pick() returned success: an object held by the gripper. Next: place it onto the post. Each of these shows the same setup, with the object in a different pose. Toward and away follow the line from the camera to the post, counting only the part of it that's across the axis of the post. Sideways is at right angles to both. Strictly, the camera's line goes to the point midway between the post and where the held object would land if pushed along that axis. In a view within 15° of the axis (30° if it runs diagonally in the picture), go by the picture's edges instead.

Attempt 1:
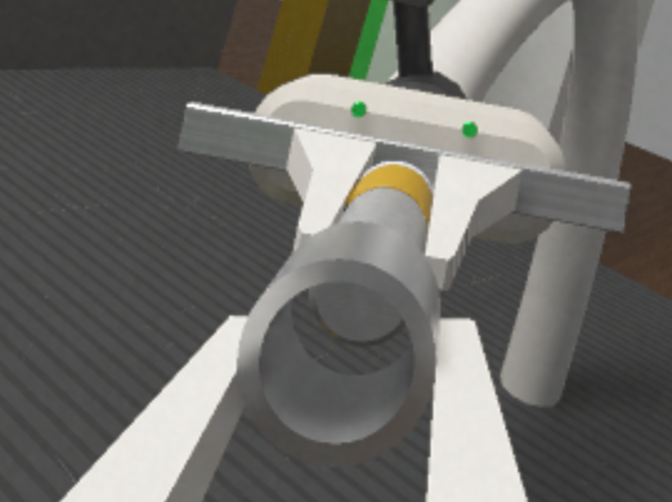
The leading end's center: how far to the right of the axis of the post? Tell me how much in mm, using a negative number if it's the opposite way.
-0.1
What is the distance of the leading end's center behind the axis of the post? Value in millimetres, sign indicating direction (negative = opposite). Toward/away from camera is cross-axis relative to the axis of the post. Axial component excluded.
-0.4

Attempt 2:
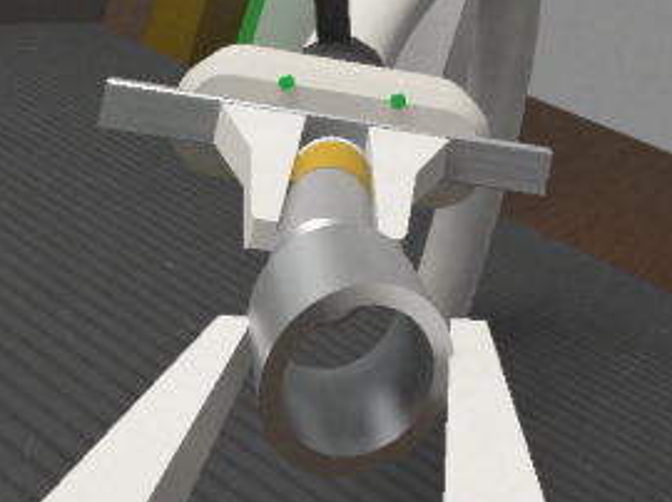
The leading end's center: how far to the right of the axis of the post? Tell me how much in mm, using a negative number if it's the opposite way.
+2.3

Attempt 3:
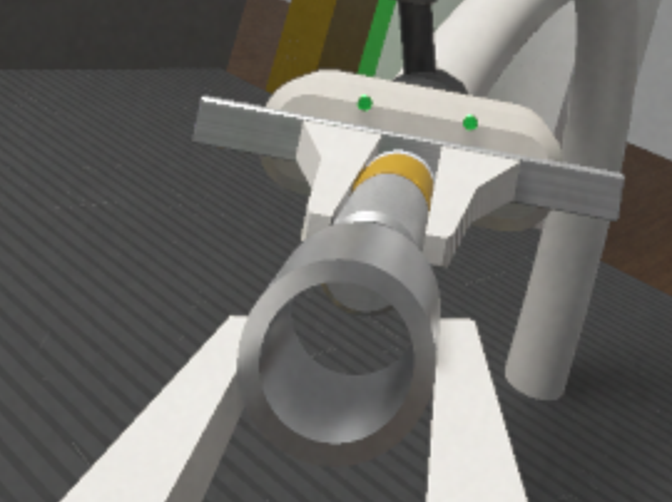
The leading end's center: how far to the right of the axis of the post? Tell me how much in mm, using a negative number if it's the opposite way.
+0.9
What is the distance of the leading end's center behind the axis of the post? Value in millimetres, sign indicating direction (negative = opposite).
+0.3

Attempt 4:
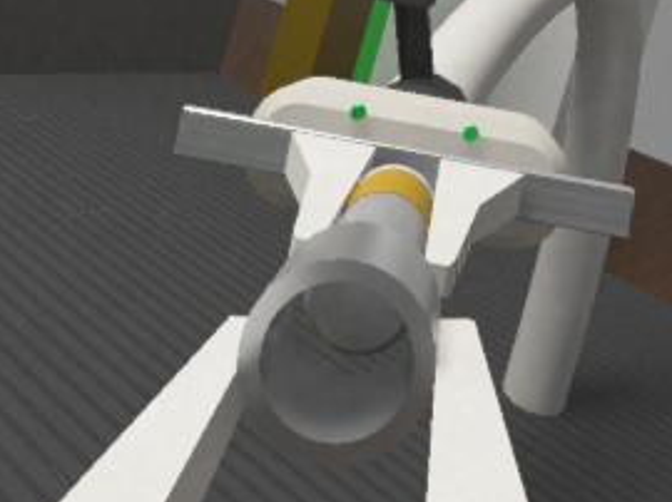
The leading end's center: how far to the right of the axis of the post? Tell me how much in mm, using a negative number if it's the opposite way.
0.0
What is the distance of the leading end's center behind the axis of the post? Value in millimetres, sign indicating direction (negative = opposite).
0.0

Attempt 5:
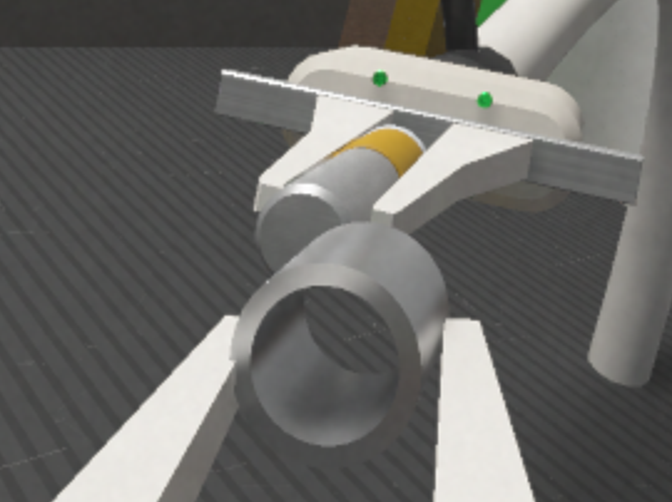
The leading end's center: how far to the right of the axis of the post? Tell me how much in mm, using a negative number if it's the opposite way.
+16.9
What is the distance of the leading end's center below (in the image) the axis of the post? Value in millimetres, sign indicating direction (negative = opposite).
+5.7

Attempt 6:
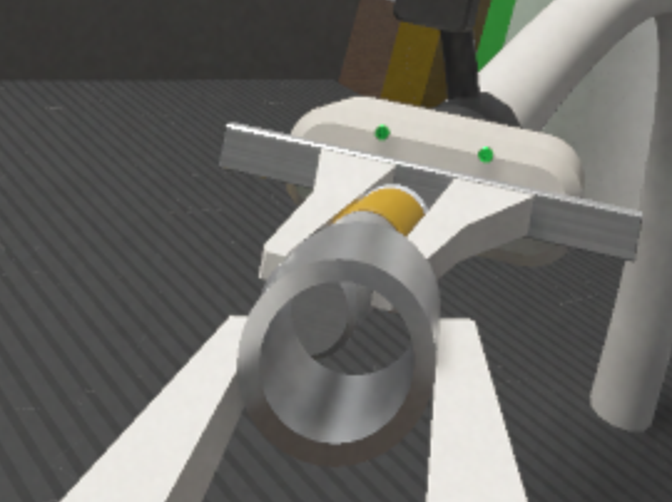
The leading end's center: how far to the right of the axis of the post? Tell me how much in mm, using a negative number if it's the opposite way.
+15.7
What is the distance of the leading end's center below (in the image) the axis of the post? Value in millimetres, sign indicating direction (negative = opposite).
-7.8

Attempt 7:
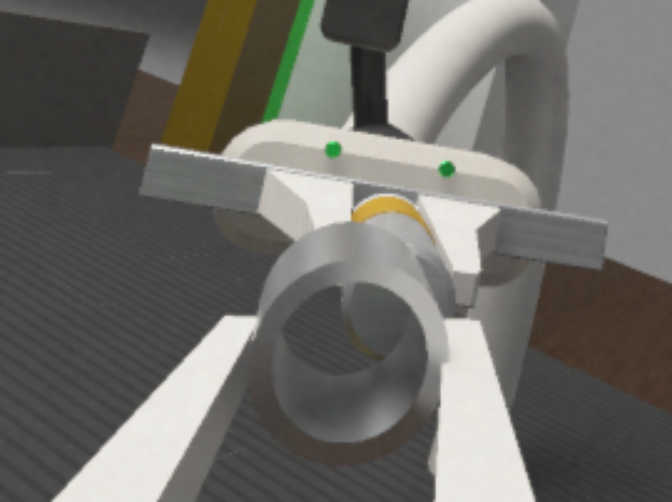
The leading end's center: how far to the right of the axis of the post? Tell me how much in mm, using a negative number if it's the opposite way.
-8.8
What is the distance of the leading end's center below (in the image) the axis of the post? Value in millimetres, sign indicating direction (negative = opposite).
-0.5
